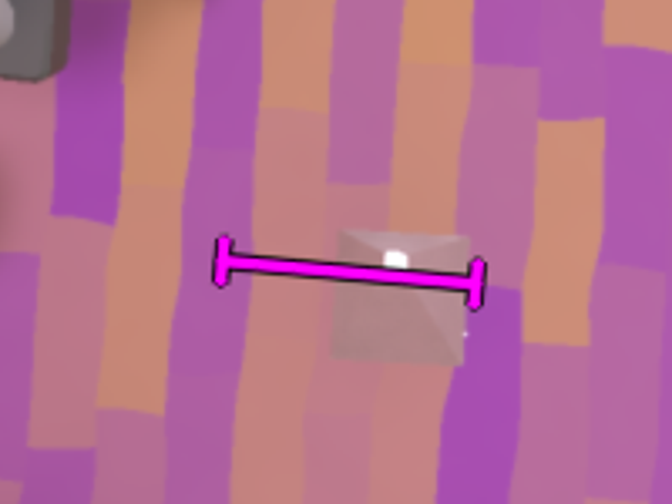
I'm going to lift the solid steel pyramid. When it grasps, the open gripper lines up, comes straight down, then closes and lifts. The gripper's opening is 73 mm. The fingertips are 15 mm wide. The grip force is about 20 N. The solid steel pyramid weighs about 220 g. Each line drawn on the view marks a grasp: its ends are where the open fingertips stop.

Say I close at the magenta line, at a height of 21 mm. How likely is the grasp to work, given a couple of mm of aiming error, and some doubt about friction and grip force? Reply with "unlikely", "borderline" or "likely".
likely
